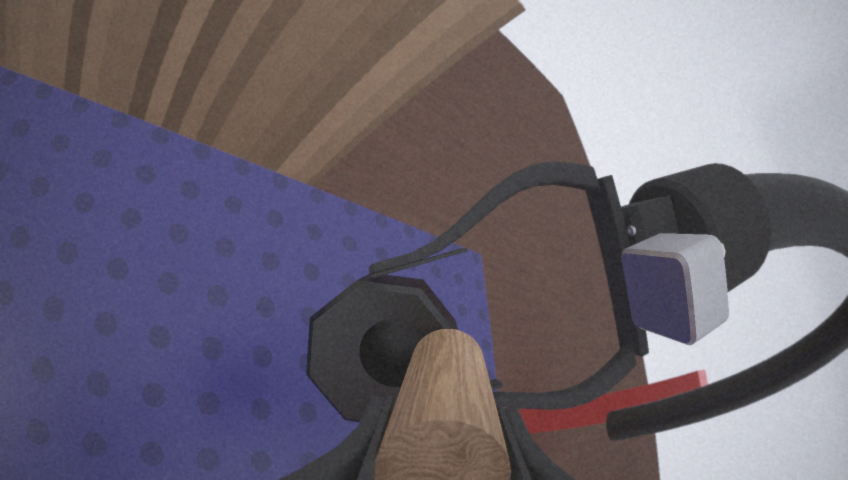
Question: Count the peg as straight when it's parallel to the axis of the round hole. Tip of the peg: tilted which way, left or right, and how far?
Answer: 2° to the right
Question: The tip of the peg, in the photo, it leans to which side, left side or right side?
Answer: right
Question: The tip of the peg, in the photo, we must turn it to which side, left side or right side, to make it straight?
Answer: left
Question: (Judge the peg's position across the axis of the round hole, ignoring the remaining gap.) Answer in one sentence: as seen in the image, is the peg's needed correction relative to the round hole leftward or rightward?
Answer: Its needed correction is leftward.
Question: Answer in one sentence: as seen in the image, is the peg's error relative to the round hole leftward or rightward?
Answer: Its error is rightward.
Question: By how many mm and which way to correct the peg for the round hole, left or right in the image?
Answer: 19 mm left
